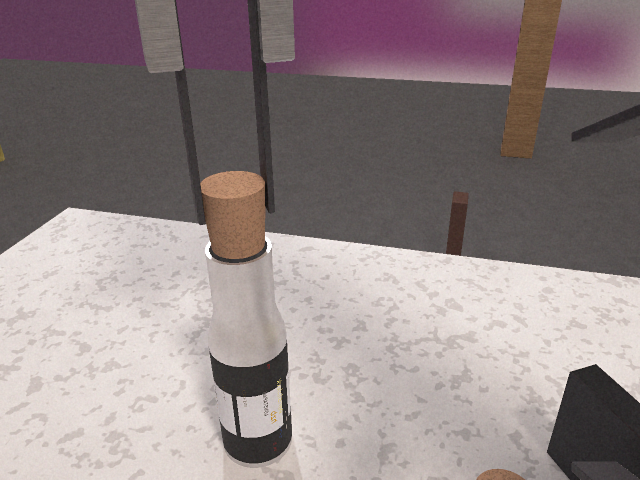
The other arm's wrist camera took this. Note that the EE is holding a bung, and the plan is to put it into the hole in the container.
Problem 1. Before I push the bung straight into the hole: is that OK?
Yes. It's lined up and straight, so guide it straight in.
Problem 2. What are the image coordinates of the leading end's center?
(238, 244)
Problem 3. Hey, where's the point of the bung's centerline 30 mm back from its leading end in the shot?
(232, 189)
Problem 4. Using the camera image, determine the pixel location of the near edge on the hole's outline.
(240, 262)
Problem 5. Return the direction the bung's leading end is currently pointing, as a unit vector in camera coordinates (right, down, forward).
[0.01, 0.86, 0.51]
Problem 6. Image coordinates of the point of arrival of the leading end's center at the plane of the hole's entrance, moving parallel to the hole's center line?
(238, 247)
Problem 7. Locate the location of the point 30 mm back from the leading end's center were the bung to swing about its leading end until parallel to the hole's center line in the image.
(232, 189)
